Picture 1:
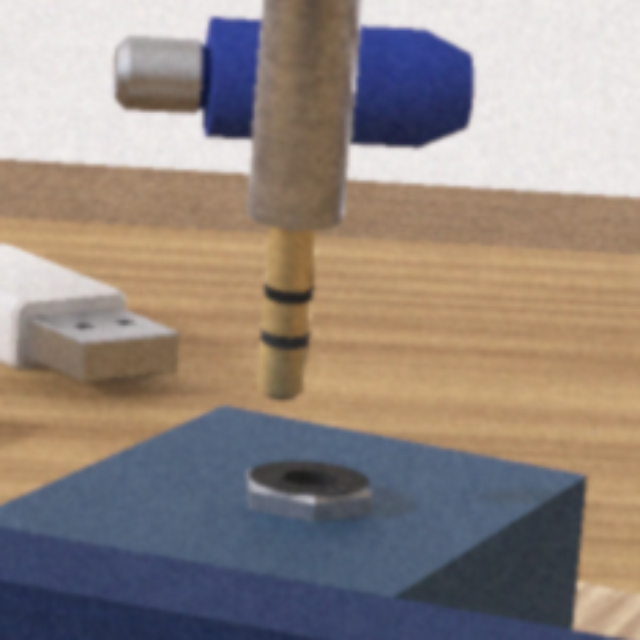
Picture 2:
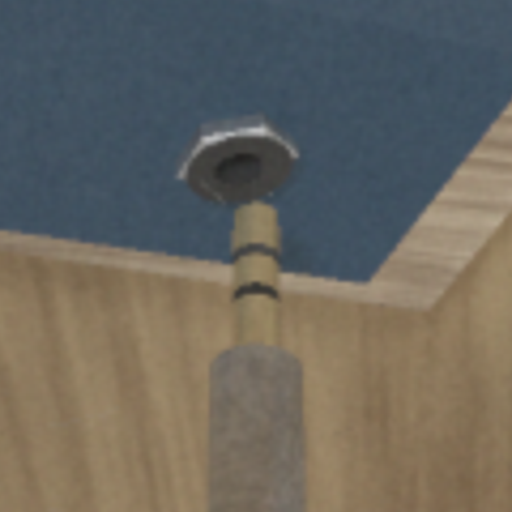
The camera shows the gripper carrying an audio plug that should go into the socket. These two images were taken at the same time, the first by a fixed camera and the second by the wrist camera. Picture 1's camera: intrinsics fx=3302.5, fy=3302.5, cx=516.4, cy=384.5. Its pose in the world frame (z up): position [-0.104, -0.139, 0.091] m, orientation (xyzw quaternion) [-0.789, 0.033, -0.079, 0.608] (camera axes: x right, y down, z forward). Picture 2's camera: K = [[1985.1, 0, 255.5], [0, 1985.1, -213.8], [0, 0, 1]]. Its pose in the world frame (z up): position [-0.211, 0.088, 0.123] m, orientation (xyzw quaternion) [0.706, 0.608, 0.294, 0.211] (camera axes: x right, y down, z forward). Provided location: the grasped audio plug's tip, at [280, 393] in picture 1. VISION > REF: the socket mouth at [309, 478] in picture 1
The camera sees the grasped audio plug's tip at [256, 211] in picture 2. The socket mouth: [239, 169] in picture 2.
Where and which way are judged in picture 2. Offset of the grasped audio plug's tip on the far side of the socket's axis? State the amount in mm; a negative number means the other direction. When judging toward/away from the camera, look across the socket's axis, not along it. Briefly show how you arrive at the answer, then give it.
Picture 2: tip at [256, 211], socket at [239, 169]
Picture 1: tip at [280, 393], socket at [309, 478]
Let g be the gap along the axis, d the offset away from picture 2's camera, and s the offset to the right in picture 2
s ≈ 0.7 mm
In picture 2 it looks 3.4 mm out along the axis: 0.8 g + 0.6 d = 3.4
In picture 1 it looks -2.5 mm across the axis (right is positive): 0.99 d - 0.13 s = -2.5
Solving: g = 6.1 mm, d = -2.4 mm
Final answer: -2.4
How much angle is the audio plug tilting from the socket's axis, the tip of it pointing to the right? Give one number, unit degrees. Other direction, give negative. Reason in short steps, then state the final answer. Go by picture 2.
Tip at [256, 211]
20 mm back along its center line: [256, 445]
If it were straight, that would be at [300, 440]
The difference has a component of 45.0 px to the left
At about 14.1 px/mm, that's 45.0 / 14.1 = 3.2 mm
Its tail end leans asin(3.2 / 20) = 9° that way, so its tip points to the right
Final answer: 9
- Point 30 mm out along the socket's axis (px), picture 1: [338, 72]
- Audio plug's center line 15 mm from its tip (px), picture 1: [296, 200]
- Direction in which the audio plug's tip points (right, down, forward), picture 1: [-0.10, 0.91, 0.40]
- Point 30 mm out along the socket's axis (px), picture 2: [304, 508]
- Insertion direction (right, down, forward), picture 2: [-0.16, -0.66, 0.74]
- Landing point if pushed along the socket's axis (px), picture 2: [243, 149]
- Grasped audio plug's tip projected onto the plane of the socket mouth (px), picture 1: [274, 474]
